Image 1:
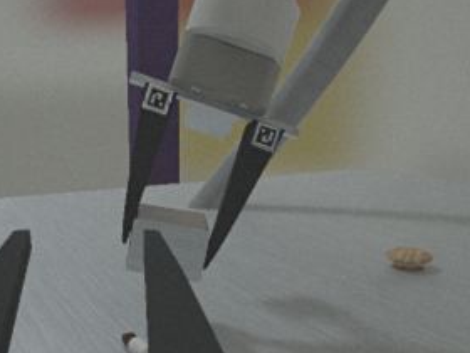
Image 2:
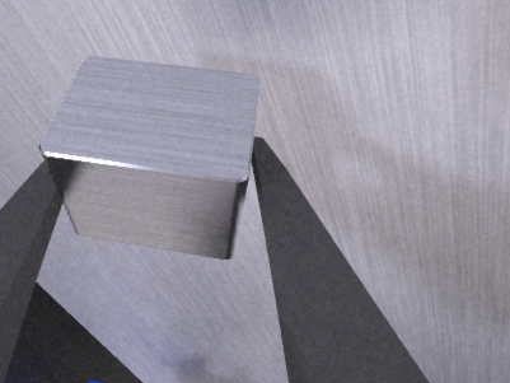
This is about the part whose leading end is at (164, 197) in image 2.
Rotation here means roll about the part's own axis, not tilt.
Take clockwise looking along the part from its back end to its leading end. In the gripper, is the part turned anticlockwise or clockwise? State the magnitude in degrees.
clockwise, 10°

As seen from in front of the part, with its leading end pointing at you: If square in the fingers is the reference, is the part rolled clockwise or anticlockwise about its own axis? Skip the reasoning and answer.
anticlockwise

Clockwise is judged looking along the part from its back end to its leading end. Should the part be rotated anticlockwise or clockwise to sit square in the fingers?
anticlockwise

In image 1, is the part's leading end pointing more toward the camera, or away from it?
toward

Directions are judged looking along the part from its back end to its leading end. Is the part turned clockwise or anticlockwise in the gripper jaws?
clockwise
